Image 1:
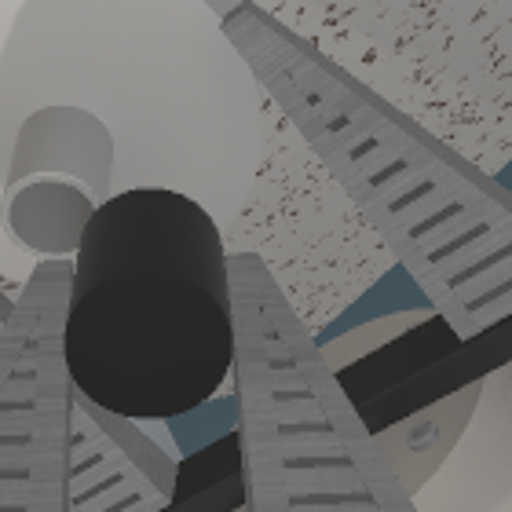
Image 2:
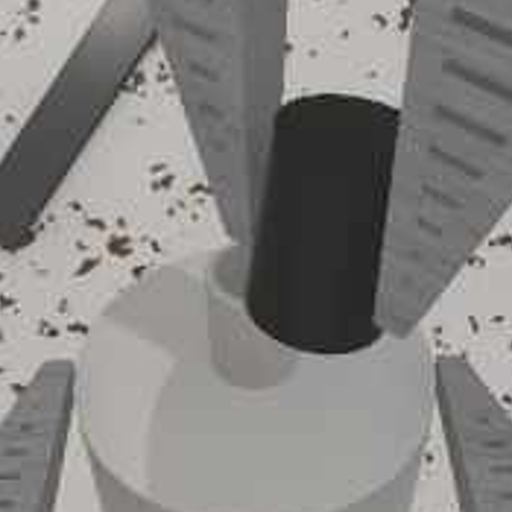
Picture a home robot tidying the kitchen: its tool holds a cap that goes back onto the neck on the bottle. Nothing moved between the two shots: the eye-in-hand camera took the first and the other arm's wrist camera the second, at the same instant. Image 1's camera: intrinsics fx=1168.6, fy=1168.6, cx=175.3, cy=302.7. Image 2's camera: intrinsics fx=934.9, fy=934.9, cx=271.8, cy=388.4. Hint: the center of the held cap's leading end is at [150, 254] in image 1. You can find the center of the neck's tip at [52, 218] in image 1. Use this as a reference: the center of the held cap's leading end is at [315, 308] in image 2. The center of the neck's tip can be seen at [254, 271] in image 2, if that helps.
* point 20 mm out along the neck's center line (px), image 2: [252, 152]
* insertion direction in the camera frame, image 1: [0.02, -0.62, 0.78]

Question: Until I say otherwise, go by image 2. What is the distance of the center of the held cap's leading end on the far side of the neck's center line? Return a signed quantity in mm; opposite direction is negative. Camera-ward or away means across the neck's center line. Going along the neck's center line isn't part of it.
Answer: -10.3

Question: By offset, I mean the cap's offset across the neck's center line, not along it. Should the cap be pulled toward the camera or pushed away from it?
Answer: pushed

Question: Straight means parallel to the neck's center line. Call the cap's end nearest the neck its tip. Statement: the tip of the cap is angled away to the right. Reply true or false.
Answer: false

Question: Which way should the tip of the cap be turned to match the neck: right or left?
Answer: Right
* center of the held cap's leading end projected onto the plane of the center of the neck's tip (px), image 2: [314, 327]
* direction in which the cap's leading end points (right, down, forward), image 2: [-0.15, 0.72, 0.67]
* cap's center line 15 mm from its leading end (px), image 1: [149, 307]

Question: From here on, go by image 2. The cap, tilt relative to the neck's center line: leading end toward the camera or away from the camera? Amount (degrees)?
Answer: toward, 8.6°

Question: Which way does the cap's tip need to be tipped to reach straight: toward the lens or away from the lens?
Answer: Away from the lens, by 8.6°.
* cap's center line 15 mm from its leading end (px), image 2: [338, 208]
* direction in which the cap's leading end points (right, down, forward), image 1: [-0.01, -0.45, 0.89]
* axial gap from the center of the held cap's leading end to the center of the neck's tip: 3.6 mm
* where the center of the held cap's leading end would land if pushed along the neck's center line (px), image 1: [151, 238]
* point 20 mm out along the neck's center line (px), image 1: [35, 315]

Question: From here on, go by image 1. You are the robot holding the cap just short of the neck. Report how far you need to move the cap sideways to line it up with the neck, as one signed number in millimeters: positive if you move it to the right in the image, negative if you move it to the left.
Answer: -13.1 mm

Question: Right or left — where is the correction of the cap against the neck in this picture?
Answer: Left
